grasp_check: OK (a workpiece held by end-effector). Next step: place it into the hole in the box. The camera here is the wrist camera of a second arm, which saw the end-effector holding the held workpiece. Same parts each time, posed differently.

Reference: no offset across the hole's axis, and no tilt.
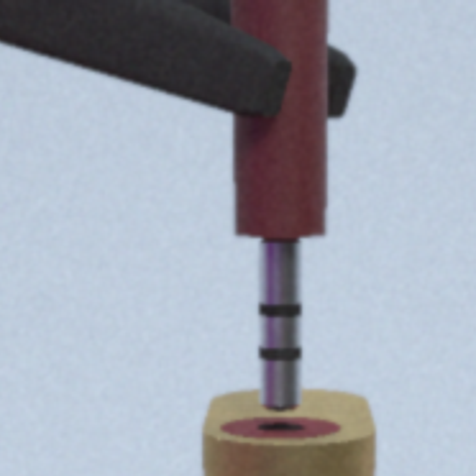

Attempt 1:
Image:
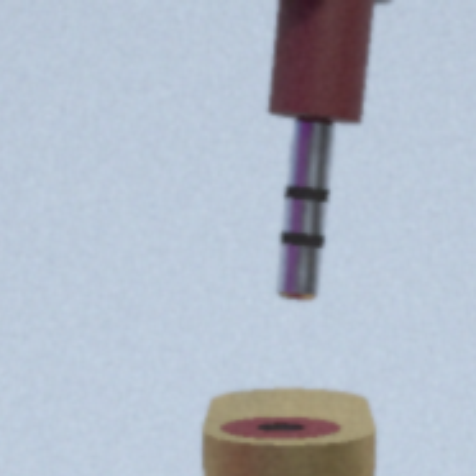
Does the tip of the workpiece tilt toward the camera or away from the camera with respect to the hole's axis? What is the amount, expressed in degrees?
Toward, 4 degrees
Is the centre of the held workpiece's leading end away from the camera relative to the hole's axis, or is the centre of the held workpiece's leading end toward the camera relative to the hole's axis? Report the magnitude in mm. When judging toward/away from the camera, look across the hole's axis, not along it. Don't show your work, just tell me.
Toward, 1 mm

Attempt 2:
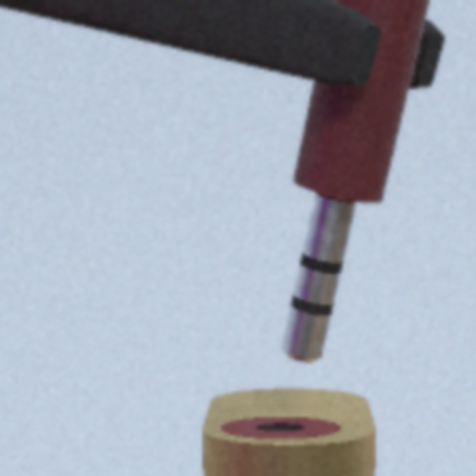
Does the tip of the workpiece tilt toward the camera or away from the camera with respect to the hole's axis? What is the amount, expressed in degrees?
Away, 8 degrees
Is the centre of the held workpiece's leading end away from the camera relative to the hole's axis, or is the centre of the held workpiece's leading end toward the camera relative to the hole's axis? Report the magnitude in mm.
Away, 3 mm

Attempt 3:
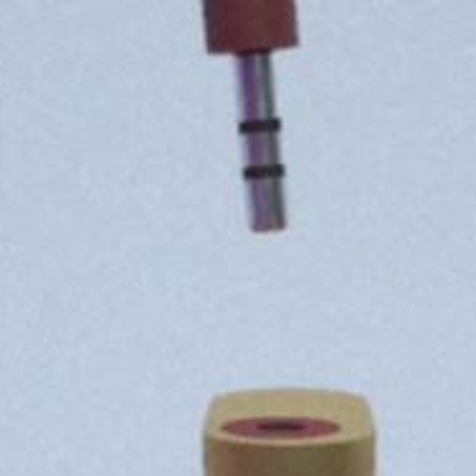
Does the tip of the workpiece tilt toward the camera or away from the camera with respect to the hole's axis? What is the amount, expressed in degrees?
Toward, 1 degree
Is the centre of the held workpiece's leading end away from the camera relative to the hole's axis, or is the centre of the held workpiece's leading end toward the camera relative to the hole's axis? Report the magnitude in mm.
Away, 3 mm

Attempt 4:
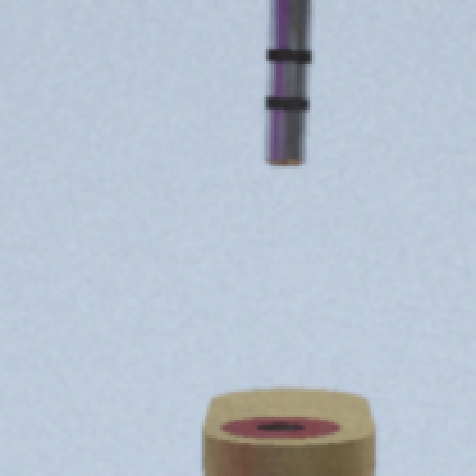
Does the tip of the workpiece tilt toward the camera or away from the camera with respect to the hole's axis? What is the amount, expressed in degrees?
Away, 2 degrees
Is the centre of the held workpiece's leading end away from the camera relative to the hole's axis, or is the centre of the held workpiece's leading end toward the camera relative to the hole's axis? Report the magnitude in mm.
Away, 1 mm

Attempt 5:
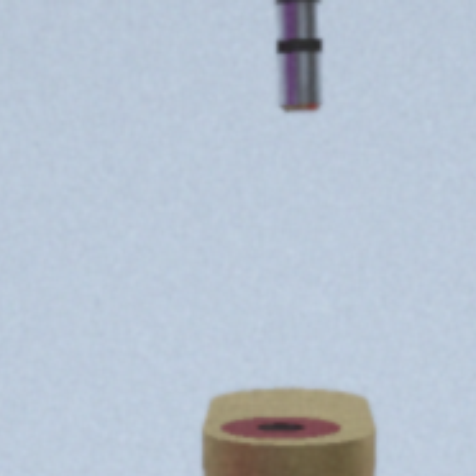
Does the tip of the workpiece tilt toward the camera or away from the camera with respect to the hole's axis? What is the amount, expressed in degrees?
0 degrees
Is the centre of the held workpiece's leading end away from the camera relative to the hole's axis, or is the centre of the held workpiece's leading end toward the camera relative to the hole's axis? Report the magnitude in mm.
Toward, 1 mm

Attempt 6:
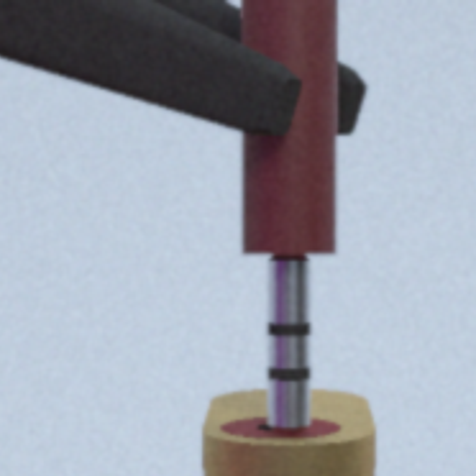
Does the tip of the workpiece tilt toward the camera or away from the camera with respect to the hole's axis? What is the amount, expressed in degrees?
Toward, 3 degrees
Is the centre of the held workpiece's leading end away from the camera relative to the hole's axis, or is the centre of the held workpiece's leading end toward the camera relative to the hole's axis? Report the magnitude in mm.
Toward, 3 mm

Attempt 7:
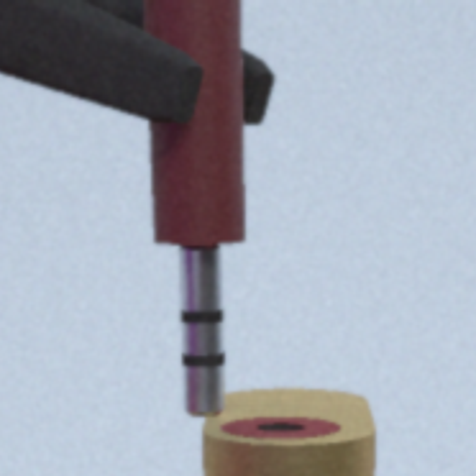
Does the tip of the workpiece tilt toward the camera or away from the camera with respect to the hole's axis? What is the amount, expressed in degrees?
Away, 1 degree
